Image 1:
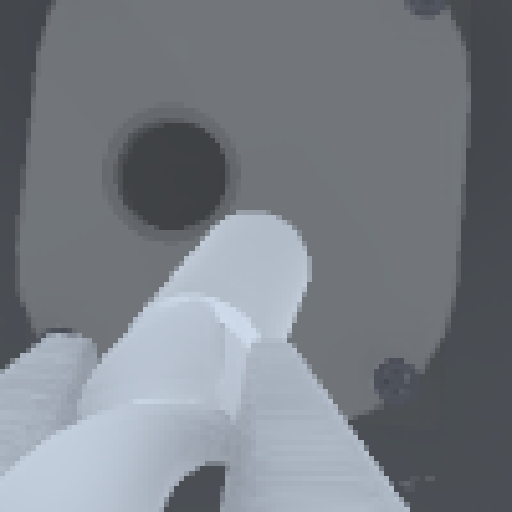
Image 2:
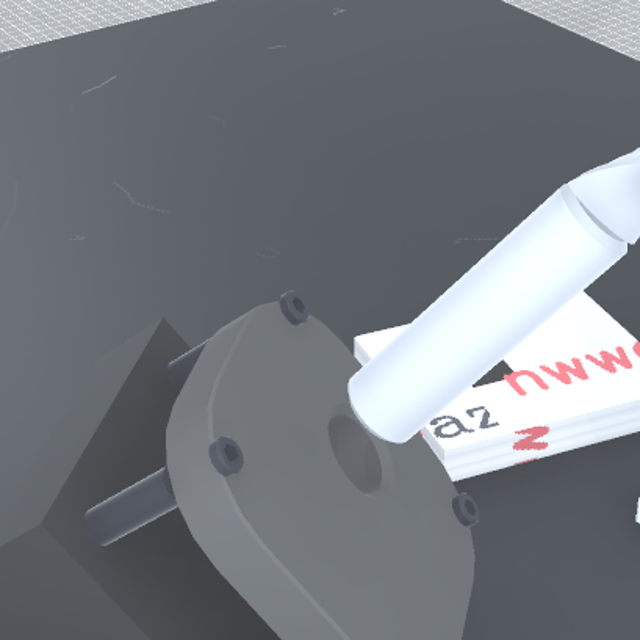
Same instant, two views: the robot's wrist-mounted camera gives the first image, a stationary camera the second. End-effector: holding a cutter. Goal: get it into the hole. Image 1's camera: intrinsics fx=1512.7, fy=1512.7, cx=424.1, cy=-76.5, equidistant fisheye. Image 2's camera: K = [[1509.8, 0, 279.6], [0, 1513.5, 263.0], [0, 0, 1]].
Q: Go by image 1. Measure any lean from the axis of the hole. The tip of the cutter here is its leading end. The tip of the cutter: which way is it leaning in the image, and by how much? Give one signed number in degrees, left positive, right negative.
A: -5°
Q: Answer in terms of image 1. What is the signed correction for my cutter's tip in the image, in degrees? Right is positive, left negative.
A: -5°
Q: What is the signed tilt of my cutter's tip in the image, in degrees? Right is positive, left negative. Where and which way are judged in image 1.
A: 5°
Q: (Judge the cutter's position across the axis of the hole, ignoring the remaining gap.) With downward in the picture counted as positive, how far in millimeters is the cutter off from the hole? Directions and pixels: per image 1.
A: +9.0 mm
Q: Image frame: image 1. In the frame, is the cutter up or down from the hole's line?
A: It's down from the line in the frame.
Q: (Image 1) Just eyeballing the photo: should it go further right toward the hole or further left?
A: It should go further left.
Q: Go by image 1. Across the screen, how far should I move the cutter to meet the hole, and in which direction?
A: 9.0 mm to the left
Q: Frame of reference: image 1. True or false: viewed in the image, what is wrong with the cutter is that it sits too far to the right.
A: True
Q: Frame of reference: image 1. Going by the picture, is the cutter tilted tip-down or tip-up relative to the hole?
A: tip-up
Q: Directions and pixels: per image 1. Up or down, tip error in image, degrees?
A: Up 10°
